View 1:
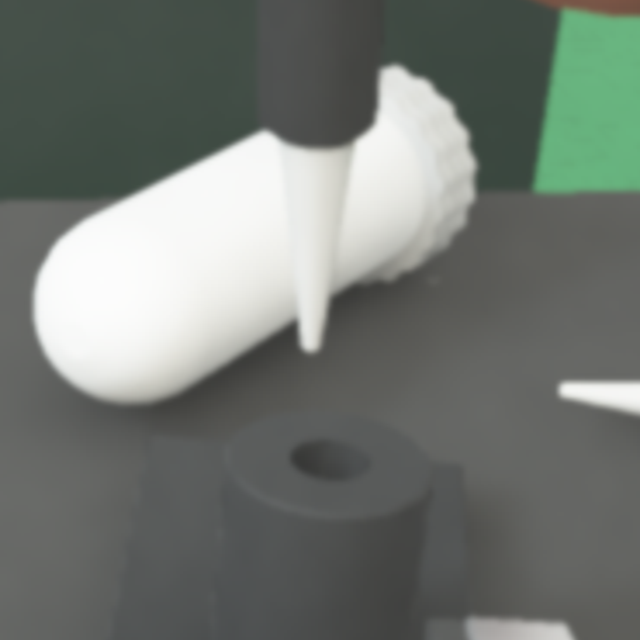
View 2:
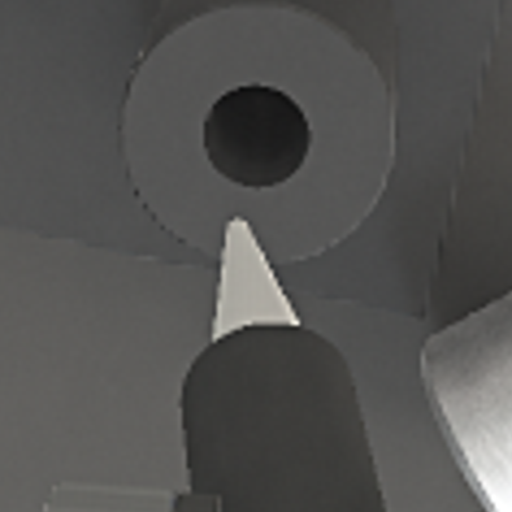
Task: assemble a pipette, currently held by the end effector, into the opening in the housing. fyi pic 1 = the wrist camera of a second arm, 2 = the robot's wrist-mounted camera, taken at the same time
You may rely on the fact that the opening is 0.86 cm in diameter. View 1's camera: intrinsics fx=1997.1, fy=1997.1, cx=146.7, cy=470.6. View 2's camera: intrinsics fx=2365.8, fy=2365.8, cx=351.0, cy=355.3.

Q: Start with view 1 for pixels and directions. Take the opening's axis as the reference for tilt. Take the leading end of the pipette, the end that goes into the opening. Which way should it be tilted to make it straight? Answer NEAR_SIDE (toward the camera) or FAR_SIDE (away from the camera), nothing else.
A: NEAR_SIDE
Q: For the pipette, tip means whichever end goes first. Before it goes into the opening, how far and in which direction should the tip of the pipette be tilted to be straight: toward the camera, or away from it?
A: 10° toward the camera
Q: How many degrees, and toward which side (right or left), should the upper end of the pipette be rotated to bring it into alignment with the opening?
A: 3° to the right
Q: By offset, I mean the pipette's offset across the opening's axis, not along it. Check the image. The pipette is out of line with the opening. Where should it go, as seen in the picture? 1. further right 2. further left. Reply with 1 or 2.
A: 1
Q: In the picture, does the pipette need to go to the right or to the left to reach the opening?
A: It needs to go to the right.
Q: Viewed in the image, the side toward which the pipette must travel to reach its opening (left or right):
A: Right
